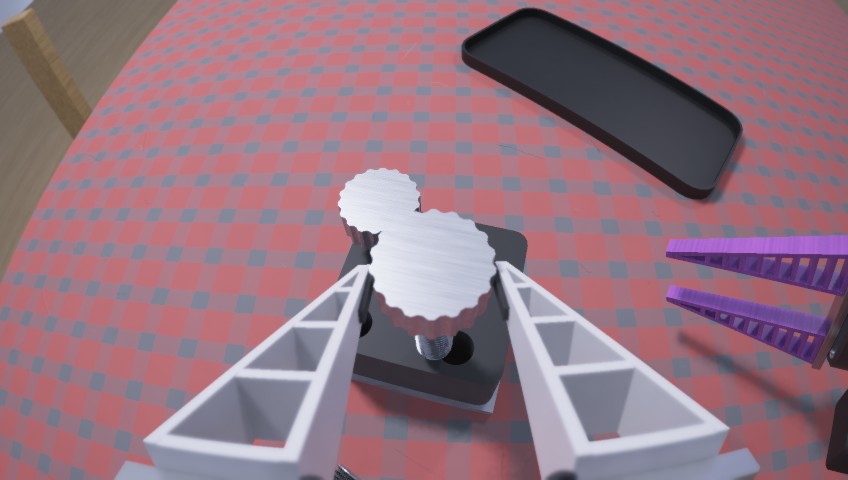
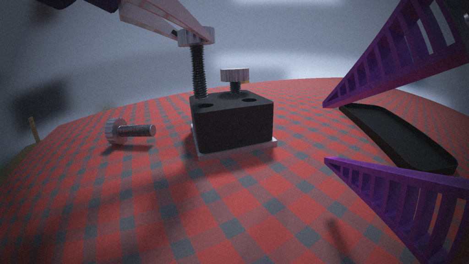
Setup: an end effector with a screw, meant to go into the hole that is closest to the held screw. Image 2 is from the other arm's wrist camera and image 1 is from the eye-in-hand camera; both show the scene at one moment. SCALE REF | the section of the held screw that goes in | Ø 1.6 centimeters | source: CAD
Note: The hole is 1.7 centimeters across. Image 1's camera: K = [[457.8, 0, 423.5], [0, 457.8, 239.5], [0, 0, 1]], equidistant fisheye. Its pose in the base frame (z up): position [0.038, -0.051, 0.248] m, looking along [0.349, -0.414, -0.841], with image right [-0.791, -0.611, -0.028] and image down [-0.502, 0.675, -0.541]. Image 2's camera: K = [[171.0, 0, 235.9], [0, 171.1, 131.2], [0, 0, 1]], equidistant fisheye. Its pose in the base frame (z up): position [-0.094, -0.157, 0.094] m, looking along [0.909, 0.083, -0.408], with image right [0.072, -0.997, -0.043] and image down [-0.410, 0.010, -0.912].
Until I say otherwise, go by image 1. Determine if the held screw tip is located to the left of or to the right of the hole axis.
Left
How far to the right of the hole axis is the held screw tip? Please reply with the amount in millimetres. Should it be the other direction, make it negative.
-10
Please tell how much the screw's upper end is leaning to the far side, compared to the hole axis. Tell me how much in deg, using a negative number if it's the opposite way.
0
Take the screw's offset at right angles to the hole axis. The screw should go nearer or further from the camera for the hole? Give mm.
Further, 1 mm.
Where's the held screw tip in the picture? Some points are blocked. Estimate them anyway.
[434, 344]
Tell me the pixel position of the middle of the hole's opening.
[455, 347]
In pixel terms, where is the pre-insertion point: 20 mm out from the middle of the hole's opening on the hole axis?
[457, 331]
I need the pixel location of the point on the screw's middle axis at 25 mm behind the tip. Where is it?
[433, 322]
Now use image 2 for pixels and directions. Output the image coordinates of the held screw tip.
[201, 98]
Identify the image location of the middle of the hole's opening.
[205, 105]
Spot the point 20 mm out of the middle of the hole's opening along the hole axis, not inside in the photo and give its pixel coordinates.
[203, 86]
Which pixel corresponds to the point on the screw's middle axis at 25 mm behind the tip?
[198, 75]
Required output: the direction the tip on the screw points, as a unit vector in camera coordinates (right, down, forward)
[0.04, 0.91, 0.41]
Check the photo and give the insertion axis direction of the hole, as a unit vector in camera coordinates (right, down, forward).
[0.04, 0.91, 0.41]
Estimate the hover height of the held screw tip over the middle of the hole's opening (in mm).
6
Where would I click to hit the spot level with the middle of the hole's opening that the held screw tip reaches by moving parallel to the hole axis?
[201, 104]
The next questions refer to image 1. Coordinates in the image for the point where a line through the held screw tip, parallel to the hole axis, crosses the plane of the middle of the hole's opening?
[434, 348]
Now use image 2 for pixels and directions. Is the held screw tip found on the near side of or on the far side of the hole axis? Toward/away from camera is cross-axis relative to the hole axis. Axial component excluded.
Far side
